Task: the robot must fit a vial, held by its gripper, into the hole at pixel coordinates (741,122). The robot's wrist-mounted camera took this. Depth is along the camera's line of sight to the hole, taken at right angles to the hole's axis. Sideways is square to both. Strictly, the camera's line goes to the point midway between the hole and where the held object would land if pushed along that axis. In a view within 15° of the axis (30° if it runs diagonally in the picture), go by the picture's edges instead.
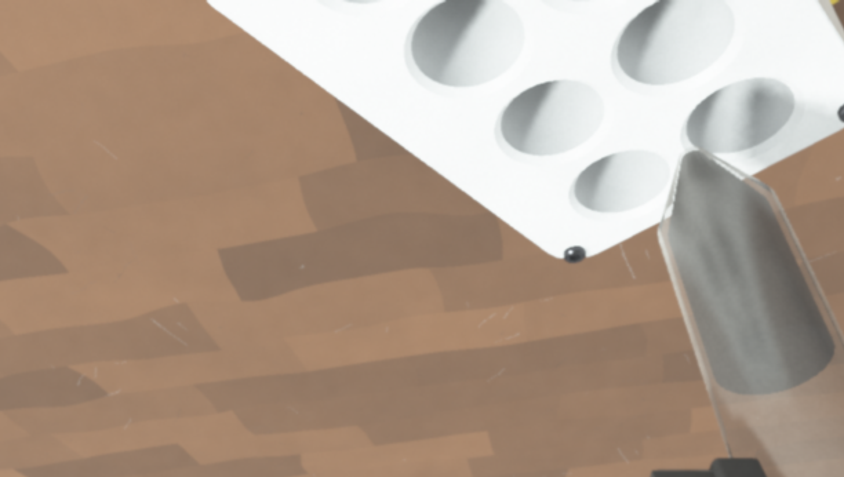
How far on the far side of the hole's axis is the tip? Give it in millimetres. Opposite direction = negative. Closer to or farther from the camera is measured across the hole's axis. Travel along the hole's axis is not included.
-18
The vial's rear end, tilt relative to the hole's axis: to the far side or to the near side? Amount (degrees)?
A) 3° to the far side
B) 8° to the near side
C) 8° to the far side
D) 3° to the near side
B
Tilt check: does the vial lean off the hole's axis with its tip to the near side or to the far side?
far side
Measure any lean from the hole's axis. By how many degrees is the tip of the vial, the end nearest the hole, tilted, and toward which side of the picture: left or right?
3° to the left
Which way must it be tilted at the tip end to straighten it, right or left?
right
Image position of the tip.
[691, 157]
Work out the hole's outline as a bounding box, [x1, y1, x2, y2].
[687, 82, 797, 158]
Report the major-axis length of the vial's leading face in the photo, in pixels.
29 px
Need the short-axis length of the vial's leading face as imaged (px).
20 px
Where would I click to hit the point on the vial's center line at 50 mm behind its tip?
[762, 335]
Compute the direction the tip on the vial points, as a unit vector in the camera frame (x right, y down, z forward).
[0.00, -0.76, 0.65]
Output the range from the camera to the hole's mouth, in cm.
22.4 cm
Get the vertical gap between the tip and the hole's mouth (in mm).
20 mm
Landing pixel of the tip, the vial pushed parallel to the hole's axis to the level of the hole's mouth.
[672, 92]
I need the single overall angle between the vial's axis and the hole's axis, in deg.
8°
